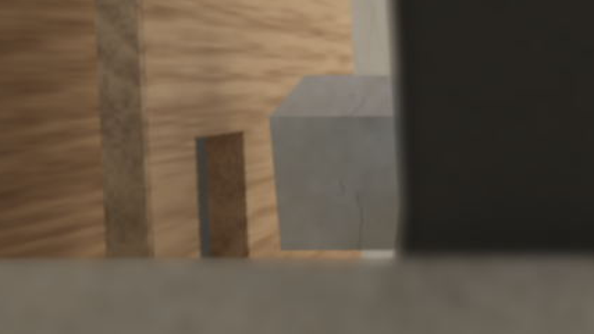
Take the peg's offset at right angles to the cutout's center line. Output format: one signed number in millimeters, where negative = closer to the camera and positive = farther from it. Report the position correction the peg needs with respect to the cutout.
0.9
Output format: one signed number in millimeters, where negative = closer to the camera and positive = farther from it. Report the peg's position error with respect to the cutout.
-0.9
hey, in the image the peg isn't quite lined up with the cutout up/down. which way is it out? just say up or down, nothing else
up
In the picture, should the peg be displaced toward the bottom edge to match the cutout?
Yes
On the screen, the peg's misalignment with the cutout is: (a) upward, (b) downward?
(a) upward
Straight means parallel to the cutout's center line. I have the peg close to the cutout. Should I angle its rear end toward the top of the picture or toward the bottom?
Top
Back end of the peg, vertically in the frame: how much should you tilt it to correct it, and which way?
2°, up
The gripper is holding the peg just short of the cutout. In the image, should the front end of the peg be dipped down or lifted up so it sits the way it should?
down
